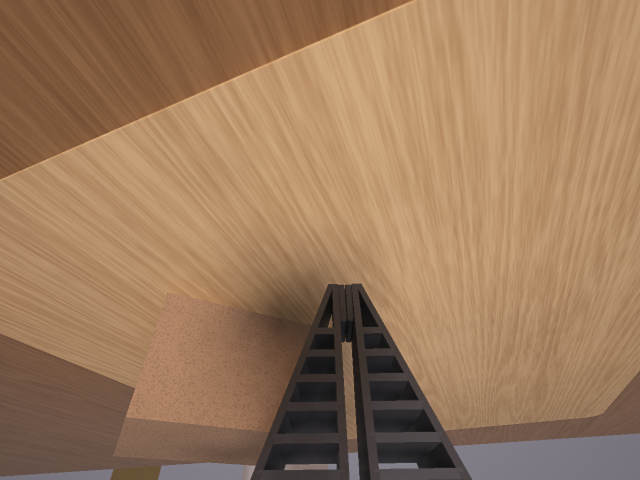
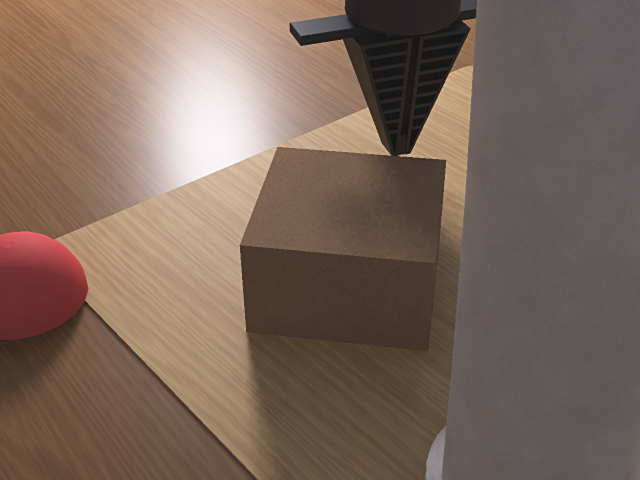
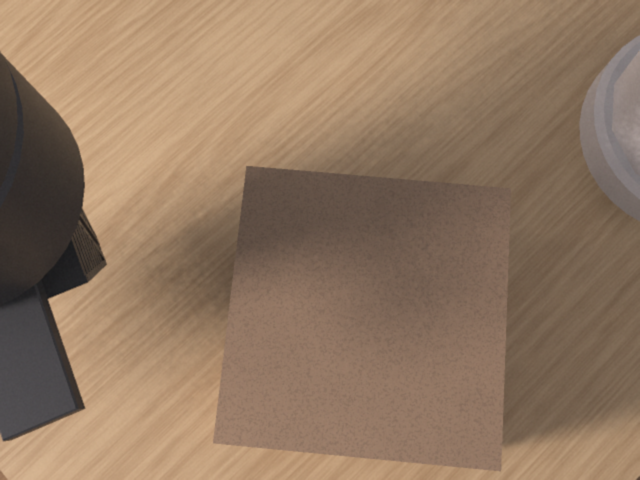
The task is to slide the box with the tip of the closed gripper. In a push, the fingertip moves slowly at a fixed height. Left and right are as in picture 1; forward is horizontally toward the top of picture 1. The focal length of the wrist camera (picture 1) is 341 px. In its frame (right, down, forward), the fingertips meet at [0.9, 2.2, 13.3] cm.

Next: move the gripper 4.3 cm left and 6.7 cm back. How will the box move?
It slides along with almost no turn.

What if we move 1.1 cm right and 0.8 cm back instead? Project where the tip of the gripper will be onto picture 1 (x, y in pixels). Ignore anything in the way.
[369, 306]

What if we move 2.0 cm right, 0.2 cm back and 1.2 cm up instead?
[398, 326]

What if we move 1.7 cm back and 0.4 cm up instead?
[342, 326]
